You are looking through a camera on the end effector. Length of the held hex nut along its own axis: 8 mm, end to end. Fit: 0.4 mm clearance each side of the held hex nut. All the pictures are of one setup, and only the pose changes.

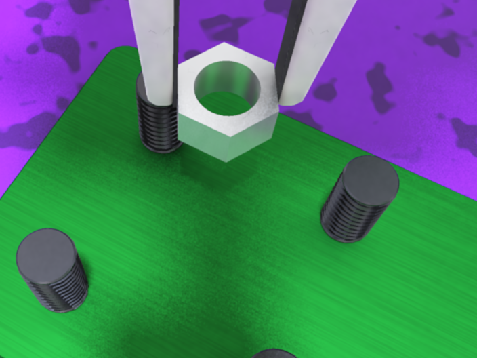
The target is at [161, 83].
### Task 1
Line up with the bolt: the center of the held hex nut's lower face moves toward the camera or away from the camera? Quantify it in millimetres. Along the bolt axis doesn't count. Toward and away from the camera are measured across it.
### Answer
7.4 mm away
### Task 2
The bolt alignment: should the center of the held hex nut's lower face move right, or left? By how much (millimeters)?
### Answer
11.2 mm left
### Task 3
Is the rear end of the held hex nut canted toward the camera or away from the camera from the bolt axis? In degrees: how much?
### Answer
0°
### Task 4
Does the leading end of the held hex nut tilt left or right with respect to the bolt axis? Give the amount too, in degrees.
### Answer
0°
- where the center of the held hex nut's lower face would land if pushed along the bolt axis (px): [222, 120]

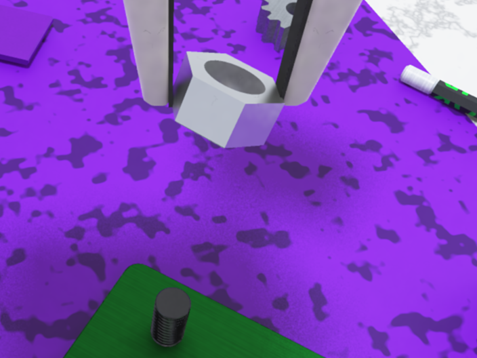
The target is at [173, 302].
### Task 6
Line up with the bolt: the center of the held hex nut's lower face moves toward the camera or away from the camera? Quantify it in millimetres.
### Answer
3.9 mm away
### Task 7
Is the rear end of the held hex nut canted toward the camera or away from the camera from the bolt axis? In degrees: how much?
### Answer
18° away
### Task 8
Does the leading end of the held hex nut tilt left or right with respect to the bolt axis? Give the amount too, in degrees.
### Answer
11° left
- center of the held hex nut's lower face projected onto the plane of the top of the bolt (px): [173, 315]

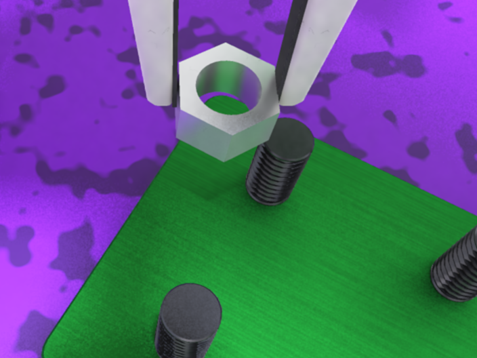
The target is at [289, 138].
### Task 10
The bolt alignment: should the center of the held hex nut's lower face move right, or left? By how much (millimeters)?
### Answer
12.7 mm right
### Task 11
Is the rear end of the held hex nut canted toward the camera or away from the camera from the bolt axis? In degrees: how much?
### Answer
2° toward
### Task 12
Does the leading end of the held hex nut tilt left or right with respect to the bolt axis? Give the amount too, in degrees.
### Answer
1° left
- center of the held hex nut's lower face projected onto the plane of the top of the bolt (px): [217, 131]

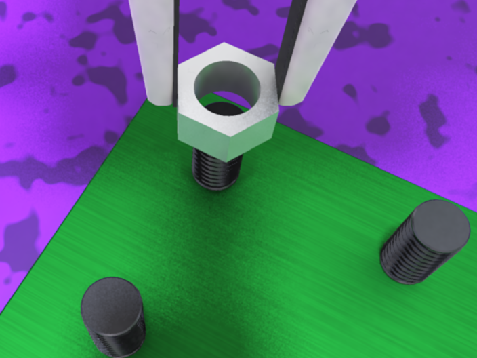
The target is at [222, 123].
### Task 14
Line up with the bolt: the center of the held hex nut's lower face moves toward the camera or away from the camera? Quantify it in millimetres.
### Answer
0.0 mm
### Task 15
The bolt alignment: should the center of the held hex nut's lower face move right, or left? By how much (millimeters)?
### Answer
0.0 mm
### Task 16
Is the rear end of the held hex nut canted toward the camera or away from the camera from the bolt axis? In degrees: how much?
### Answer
0°
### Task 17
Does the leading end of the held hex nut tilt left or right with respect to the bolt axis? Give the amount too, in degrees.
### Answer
0°
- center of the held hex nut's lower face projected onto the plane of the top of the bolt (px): [222, 123]

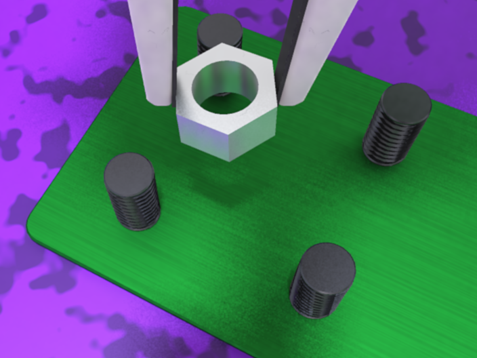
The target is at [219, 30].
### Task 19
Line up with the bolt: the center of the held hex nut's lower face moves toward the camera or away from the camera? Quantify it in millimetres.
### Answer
28.8 mm away
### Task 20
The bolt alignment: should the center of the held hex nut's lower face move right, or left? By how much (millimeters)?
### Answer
1.6 mm left
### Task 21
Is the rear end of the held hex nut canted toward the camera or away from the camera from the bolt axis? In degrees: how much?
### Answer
2° away
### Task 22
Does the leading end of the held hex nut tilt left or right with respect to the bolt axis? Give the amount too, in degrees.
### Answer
3° right
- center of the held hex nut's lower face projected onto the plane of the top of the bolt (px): [225, 149]

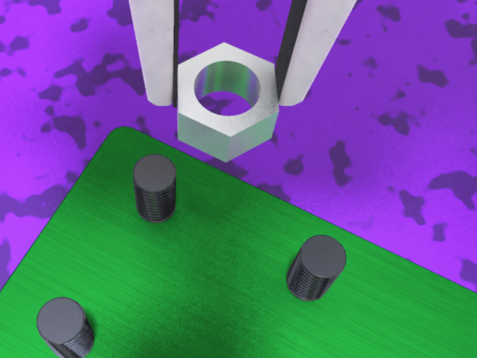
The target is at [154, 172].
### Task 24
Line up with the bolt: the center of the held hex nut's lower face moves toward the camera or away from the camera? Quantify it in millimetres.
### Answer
4.2 mm away
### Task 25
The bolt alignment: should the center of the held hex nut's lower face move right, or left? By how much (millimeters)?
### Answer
12.9 mm left
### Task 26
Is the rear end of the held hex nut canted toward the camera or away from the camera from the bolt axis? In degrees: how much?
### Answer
0°
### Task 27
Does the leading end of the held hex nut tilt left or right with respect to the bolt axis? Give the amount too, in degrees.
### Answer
0°
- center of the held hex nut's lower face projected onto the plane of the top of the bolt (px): [212, 191]
